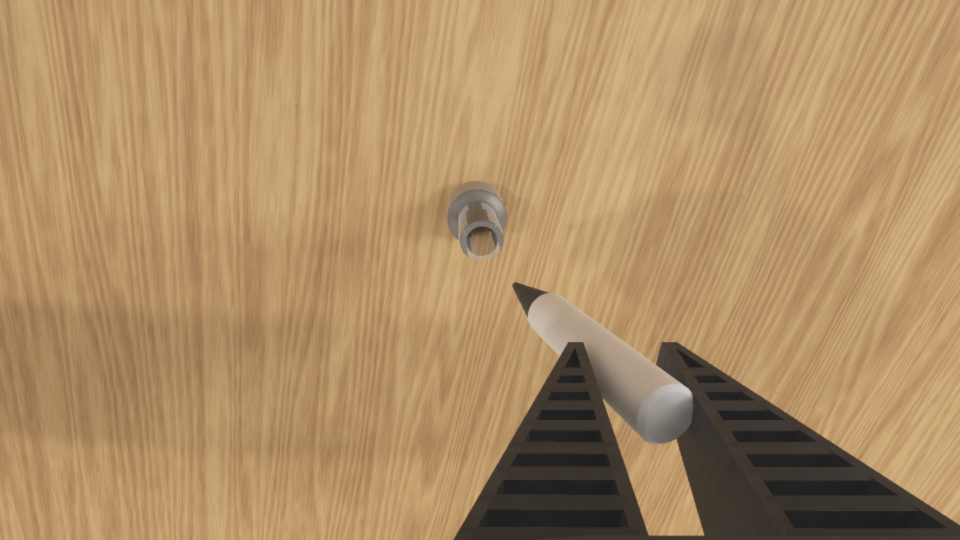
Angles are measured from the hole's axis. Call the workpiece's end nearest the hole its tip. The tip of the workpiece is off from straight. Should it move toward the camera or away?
toward
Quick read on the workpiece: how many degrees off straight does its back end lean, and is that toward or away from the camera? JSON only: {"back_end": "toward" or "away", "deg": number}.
{"back_end": "toward", "deg": 4}
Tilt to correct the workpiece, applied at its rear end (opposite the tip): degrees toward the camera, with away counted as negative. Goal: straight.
-4°
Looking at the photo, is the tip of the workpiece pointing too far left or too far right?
It's pointing too far left.
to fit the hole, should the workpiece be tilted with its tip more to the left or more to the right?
right
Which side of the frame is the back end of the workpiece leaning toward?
Right
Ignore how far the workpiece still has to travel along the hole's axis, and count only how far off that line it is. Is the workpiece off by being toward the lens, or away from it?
Away from the lens, 5.8 mm.
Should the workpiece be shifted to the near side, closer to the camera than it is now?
Yes
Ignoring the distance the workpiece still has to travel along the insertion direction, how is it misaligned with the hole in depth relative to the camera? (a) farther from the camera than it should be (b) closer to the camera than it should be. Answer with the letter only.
a
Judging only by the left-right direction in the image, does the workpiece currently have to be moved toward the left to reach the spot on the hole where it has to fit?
Yes
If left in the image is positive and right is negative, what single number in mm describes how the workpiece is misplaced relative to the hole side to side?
-7.8 mm
